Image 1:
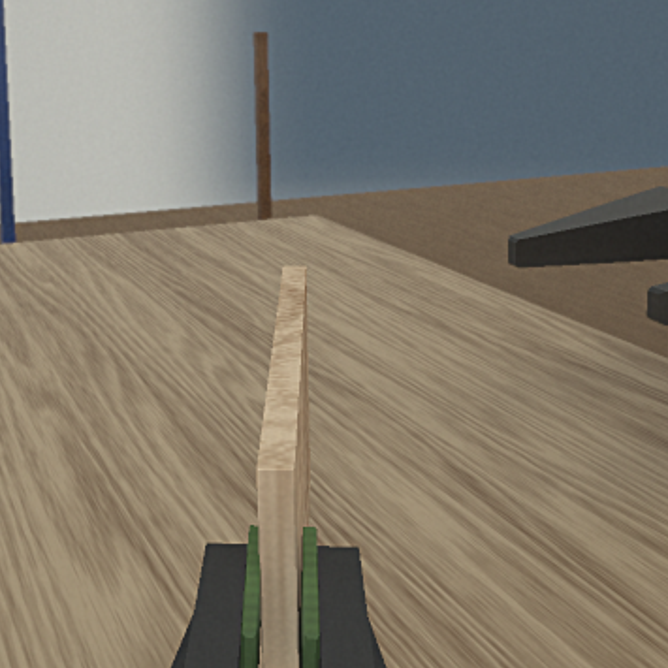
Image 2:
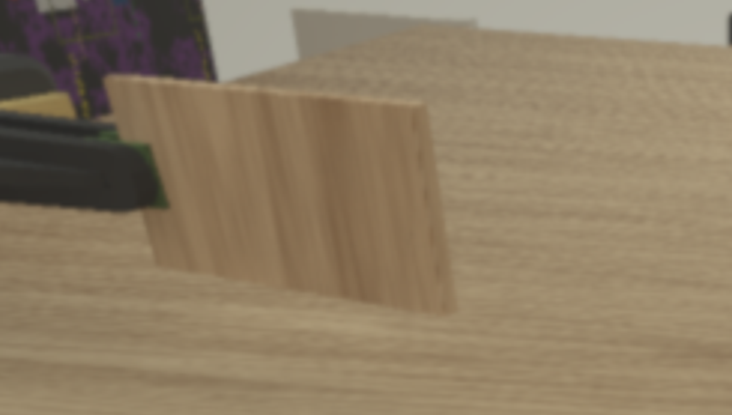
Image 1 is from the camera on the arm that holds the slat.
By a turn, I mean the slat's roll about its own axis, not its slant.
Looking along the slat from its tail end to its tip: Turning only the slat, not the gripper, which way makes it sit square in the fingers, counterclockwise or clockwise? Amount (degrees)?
Clockwise, 2.5 deg
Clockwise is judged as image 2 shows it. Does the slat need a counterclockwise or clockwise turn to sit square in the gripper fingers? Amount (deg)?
Counterclockwise, 2.5 deg
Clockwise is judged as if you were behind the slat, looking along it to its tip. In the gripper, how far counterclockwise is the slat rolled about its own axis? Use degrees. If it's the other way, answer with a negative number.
2.5
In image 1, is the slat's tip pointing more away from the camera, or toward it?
Away
